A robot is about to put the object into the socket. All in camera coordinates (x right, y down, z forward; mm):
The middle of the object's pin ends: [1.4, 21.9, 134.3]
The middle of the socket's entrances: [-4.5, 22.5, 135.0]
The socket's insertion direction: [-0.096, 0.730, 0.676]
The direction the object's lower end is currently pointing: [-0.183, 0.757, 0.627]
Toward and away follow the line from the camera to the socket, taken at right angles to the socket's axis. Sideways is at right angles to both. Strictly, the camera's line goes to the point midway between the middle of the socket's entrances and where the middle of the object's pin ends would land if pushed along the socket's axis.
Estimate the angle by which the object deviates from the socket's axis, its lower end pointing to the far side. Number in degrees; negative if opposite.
-4
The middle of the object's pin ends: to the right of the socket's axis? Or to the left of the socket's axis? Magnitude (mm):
right, 5.8 mm
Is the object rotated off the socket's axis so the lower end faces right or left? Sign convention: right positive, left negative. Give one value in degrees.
-5
